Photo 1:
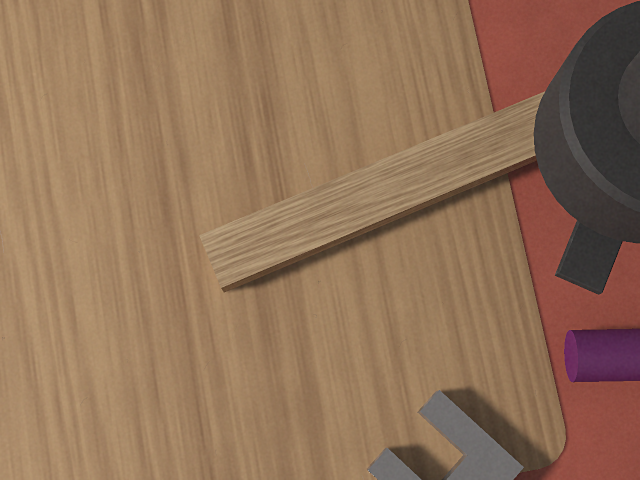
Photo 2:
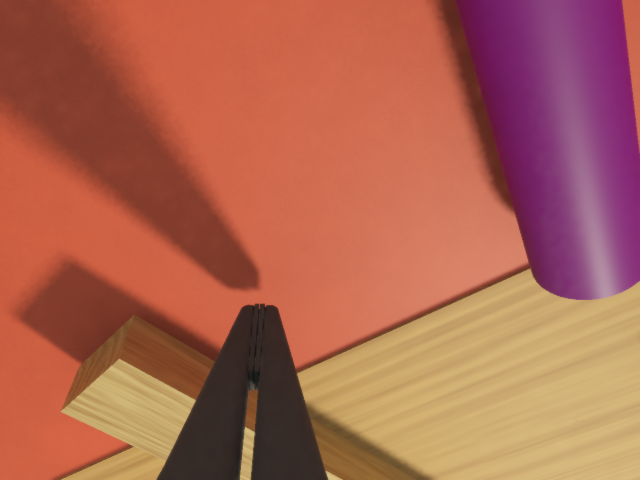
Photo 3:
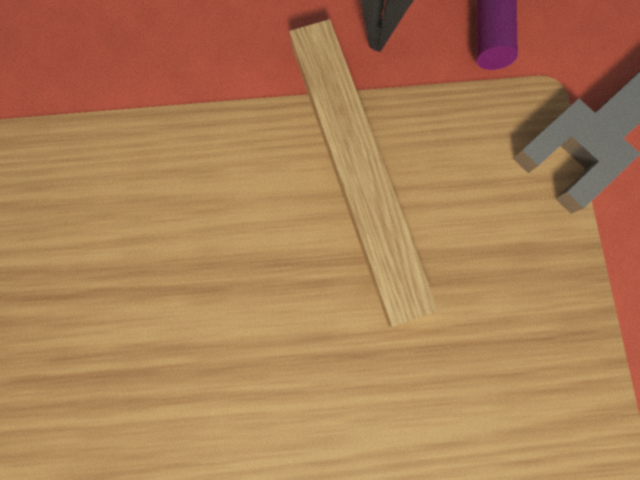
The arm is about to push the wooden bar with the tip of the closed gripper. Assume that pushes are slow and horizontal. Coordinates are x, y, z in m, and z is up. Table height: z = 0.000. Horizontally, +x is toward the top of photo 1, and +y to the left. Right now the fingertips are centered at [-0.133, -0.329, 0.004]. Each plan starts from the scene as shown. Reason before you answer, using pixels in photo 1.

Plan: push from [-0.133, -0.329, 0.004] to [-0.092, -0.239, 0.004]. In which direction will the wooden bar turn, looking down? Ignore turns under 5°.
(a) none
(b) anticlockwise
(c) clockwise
Center of mass: [398, 186]
Path: [573, 200] to [392, 122]
Looking along the push, its line passes 0.031 m right of the center of mass.
Pushing on the right turns it counterclockwise.
Answer: b

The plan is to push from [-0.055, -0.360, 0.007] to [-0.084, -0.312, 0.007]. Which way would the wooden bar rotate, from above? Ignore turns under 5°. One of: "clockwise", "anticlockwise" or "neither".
Center of mass: [398, 186]
Path: [626, 52] to [535, 106]
The line of the push goes through the center of mass.
That leaves almost no lever to turn it.
Answer: neither

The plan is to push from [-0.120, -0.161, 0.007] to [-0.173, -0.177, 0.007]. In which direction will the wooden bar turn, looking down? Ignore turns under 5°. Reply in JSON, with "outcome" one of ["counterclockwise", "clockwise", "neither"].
Center of mass: [398, 186]
Path: [238, 173] to [270, 277]
Looking along the push, its line passes 0.074 m right of the center of mass.
Pushing on the right turns it counterclockwise.
Answer: {"outcome": "counterclockwise"}

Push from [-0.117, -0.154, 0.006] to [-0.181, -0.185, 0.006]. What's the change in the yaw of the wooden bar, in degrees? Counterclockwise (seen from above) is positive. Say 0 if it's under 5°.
Center of mass: [398, 186]
Path: [226, 167] to [287, 293]
Looking along the push, its line passes 0.073 m right of the center of mass.
Pushing on the right turns it counterclockwise.
Answer: 22

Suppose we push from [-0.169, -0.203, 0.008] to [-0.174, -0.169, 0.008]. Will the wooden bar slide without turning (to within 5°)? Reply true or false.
Center of mass: [398, 186]
Path: [322, 269] to [254, 278]
Looking along the push, its line passes 0.037 m left of the center of mass.
The fingertip meets that side 75° from head-on, so it slides along it, and the force ends up near the center of mass.
Answer: true
